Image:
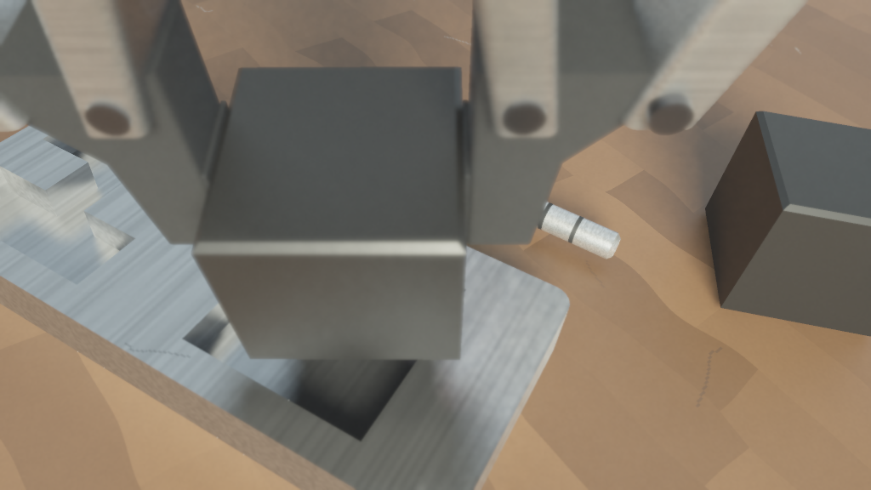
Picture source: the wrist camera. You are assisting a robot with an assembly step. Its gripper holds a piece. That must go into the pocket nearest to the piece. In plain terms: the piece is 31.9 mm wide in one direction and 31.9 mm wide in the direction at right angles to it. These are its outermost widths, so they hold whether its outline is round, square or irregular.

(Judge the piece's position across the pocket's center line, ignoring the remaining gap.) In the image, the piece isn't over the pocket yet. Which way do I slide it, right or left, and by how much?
Left, 5 mm
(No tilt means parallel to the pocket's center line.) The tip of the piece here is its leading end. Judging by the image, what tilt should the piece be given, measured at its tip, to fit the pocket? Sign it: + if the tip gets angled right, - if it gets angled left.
-6°
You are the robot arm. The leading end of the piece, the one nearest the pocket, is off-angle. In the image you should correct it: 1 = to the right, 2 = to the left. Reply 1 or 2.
2
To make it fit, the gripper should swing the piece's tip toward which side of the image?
Left
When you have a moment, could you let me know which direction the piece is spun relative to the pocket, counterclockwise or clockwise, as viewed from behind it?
Counterclockwise
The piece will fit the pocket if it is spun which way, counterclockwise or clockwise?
clockwise
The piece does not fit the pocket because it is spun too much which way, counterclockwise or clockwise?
counterclockwise
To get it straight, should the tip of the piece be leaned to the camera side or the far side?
Lean it 8° to the camera side.
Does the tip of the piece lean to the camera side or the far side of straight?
It leans to the far side, by 8°.
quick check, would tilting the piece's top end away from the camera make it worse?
no
